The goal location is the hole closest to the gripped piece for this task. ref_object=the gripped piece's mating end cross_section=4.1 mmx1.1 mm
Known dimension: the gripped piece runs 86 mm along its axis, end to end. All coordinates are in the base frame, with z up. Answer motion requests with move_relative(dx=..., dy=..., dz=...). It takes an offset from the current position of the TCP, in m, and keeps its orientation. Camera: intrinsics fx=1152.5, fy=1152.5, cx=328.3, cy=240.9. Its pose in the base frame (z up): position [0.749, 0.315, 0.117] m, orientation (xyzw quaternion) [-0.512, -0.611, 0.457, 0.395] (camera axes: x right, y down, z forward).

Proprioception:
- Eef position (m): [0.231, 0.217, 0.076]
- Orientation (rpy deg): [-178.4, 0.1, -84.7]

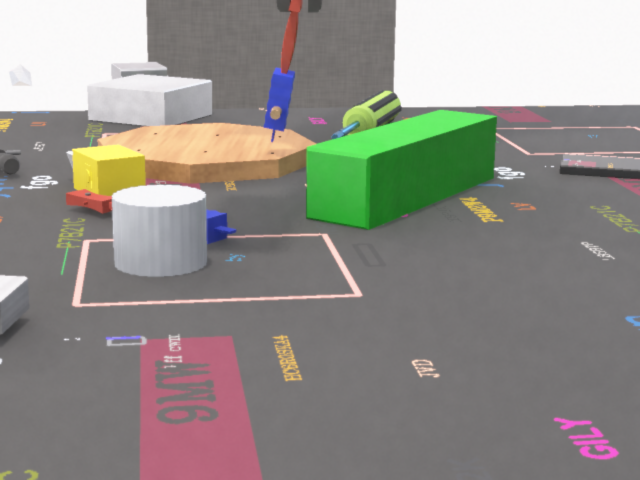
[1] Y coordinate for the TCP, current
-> 0.217 m
